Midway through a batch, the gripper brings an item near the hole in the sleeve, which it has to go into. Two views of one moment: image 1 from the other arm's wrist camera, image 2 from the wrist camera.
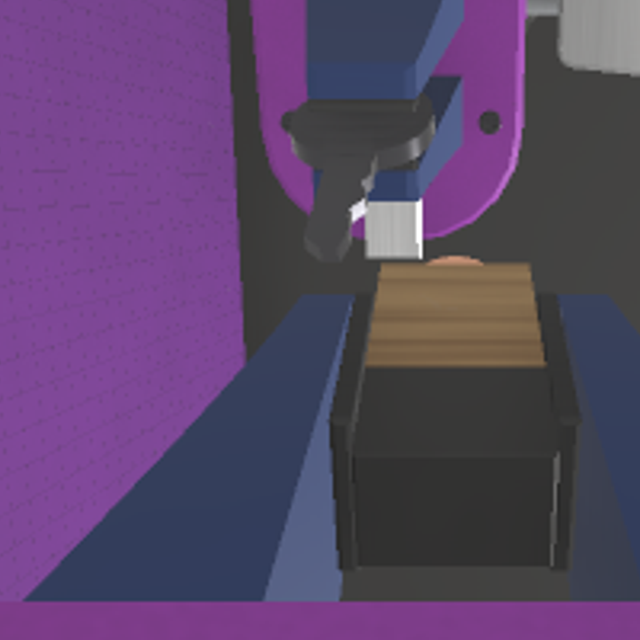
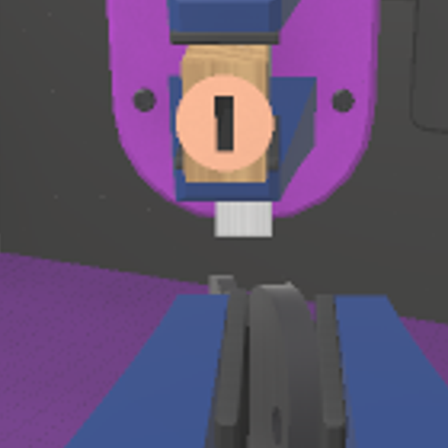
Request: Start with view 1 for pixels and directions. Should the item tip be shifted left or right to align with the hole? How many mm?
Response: right, 16.3 mm

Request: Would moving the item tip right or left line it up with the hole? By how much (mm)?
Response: right, 16.3 mm

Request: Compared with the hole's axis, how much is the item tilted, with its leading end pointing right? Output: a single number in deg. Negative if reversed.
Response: -1

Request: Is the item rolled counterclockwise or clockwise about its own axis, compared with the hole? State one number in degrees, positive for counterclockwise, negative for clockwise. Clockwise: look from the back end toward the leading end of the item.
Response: -3

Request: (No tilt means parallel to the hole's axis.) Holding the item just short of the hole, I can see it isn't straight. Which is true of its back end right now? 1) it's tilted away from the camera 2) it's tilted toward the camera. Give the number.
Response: 2

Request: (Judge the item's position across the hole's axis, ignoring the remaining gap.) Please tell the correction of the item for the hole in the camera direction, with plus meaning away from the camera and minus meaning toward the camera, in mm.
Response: -2.7 mm
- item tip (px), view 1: (329, 255)
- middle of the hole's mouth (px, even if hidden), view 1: (455, 310)
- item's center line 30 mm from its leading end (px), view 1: (358, 141)
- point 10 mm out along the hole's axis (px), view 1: (455, 277)
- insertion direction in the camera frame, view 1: [0.00, 0.46, -0.89]
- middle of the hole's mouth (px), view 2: (224, 123)
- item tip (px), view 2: (218, 282)
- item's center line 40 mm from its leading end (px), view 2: (289, 418)
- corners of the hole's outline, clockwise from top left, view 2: (214, 95), (233, 95), (234, 151), (215, 151)
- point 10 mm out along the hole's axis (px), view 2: (220, 144)
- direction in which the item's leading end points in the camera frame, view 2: [-0.21, -0.37, 0.90]
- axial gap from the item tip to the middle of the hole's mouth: 17.7 mm
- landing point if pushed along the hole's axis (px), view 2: (225, 235)
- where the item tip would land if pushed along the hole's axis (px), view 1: (314, 312)

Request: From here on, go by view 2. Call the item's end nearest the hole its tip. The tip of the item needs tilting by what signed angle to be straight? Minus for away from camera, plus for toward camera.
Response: +6°

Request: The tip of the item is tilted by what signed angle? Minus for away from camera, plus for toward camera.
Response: -6°

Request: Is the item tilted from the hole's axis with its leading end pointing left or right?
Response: left

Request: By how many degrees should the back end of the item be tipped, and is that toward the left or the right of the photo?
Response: 13°, toward the left.
